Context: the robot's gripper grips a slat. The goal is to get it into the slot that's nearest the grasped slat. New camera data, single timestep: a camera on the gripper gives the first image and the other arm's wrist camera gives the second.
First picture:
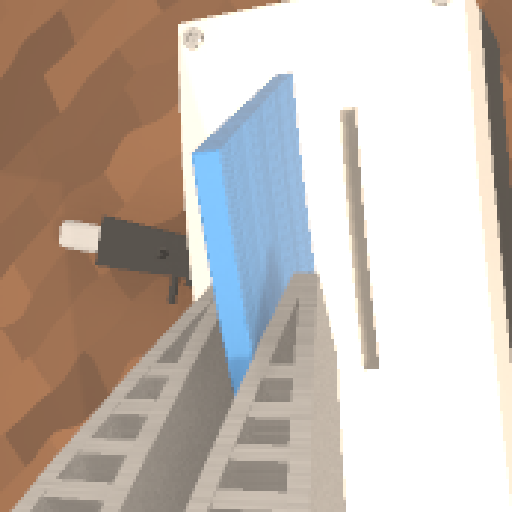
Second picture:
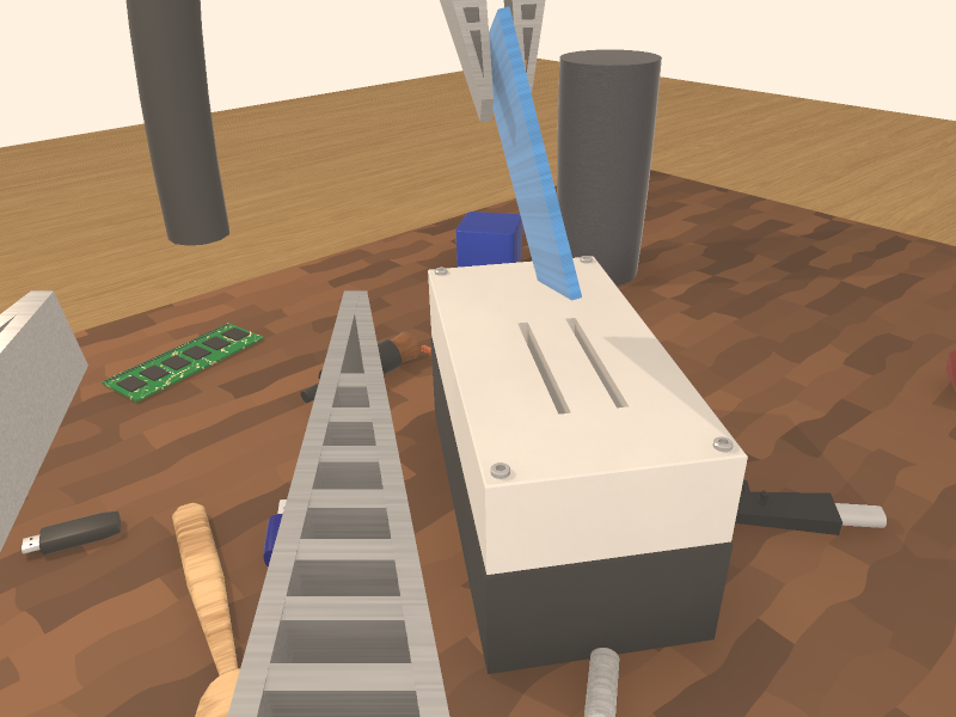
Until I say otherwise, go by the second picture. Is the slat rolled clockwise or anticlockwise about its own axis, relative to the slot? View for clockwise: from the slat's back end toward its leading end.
clockwise

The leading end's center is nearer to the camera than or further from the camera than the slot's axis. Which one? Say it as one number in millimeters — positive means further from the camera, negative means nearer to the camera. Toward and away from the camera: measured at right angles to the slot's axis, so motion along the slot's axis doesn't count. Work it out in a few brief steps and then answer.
The second picture: leading end at (557,288), slot at (541,363)
The first picture: leading end at (301,223), slot at (358,238)
Let g be the gap along the axis, d the offset away from the second picture's camera, and s the offset to the right in the second picture
s ≈ 4.7 mm
In the second picture it looks 25.6 mm out along the axis: 0.86 g + 0.5 d - 0.01 s = 25.6
In the first picture it looks -2.3 mm across the axis (down is positive): 1.0 d - 0.07 s = -2.3
Solving: g = 31.0 mm, d = -2.0 mm
Final answer: -2.0

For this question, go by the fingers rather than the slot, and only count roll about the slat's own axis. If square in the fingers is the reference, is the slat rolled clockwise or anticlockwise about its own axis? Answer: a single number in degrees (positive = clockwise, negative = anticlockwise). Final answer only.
-1

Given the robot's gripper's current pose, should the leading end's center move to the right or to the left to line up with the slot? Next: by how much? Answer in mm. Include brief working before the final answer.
Leading end at (557,288), slot at (541,363)
Gap along the axis ≈ 30.9 mm
Pushed straight in, it lands at (554,366)
Its miss has a component of 13.2 px to the right
Scale that way ≈ 2.78 px/mm
Offset = 13.2 / 2.78 = 4.7 mm
Final answer: left, 4.7 mm

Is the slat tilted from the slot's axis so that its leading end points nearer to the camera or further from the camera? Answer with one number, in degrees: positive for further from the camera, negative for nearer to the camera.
-16

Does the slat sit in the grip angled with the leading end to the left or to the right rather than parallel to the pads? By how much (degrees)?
right, 12°

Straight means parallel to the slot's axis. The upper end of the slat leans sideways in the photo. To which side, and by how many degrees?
Left, 16°

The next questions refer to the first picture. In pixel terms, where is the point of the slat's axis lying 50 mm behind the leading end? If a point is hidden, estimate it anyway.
(275,305)

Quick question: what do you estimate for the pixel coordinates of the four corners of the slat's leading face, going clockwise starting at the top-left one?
(276,74), (292,72), (328,358), (313,360)

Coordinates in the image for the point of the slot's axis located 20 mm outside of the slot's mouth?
(334,236)

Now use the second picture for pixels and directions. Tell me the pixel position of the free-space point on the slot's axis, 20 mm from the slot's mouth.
(542,314)

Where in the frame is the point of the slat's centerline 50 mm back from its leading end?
(519,141)

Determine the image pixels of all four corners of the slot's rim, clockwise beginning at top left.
(517,323), (527,322), (571,412), (558,414)

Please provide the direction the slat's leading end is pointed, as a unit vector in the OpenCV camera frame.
[0.27, 0.94, 0.20]

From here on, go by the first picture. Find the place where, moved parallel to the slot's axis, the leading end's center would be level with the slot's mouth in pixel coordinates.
(341,227)
